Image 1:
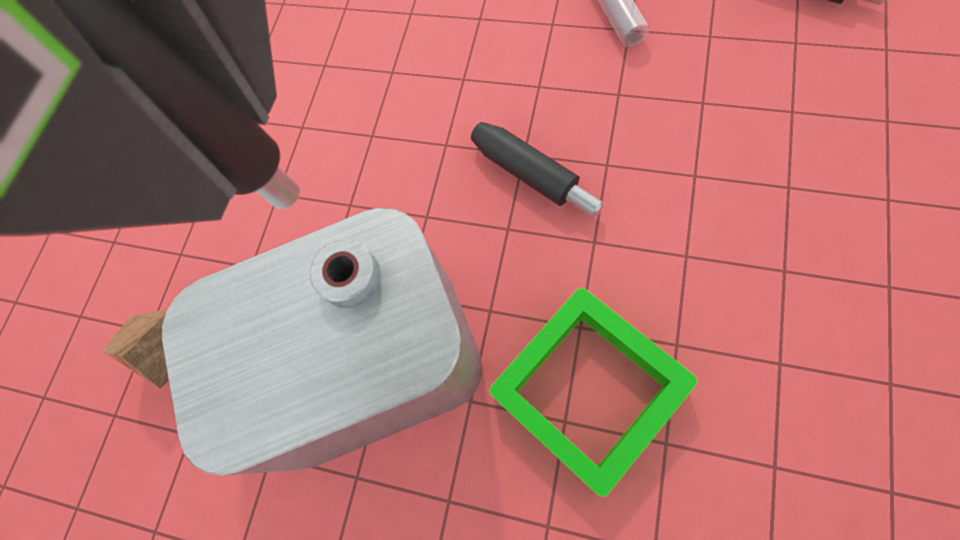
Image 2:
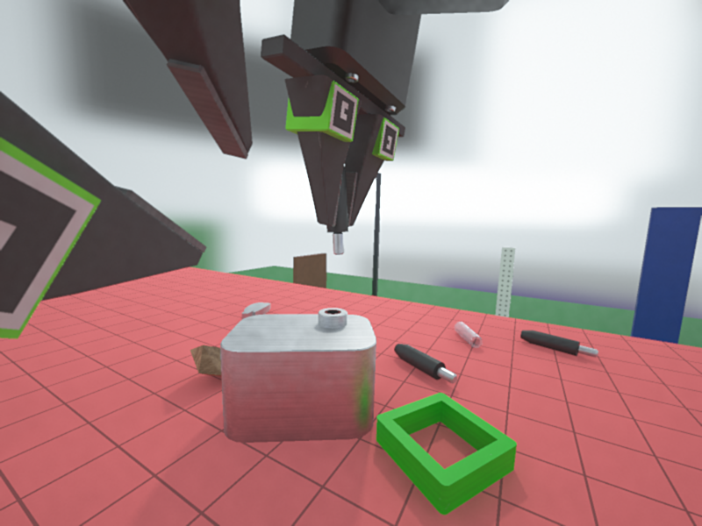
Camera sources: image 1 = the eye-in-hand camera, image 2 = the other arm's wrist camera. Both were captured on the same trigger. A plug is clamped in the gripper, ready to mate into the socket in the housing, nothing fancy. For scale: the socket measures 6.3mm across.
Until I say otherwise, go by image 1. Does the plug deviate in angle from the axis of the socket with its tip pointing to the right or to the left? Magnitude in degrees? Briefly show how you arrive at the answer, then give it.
Tip at (287, 196)
30 mm back along its center line: (151, 81)
If it were straight, that would be at (168, 82)
The difference has a component of 18.8 px to the left
At about 7.75 px/mm, that's 18.8 / 7.75 = 2.4 mm
Its back end leans asin(2.4 / 30) = 5° that way, so its tip points to the right
Answer: right, 5 deg
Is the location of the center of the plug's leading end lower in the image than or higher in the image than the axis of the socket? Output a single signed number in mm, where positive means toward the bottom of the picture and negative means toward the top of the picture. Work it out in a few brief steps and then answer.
Tip at (287, 196), socket at (340, 269)
Gap along the axis ≈ 28.5 mm
Pushed straight in, it lands at (347, 254)
Its miss has a component of 14.2 px toward the top of the picture
Scale that way ≈ 4.26 px/mm
Offset = 14.2 / 4.26 = 3.3 mm
Answer: -3.3
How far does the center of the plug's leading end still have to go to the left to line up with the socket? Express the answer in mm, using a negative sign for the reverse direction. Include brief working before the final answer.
Tip at (287, 196), socket at (340, 269)
Gap along the axis ≈ 28.5 mm
Pushed straight in, it lands at (347, 254)
Its miss has a component of 6.3 px to the right
Scale that way ≈ 4.34 px/mm
Offset = 6.3 / 4.34 = 1.5 mm
Answer: 1.5
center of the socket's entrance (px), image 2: (332, 311)
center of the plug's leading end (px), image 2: (338, 254)
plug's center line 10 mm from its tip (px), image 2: (337, 234)
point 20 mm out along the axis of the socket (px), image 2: (333, 272)
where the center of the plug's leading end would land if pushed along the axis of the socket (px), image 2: (337, 310)
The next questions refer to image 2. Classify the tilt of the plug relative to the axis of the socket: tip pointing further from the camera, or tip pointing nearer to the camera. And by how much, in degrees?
nearer, 2 deg
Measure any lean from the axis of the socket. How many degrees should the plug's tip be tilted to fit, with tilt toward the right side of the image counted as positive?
-4°
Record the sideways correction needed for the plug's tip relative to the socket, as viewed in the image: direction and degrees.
Left, 4°
